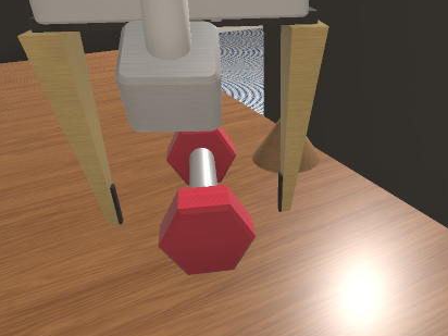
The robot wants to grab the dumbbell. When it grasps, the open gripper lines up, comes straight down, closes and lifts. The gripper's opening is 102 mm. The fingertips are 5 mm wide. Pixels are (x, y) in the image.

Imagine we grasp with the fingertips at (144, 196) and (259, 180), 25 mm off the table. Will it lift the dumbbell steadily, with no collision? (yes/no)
yes
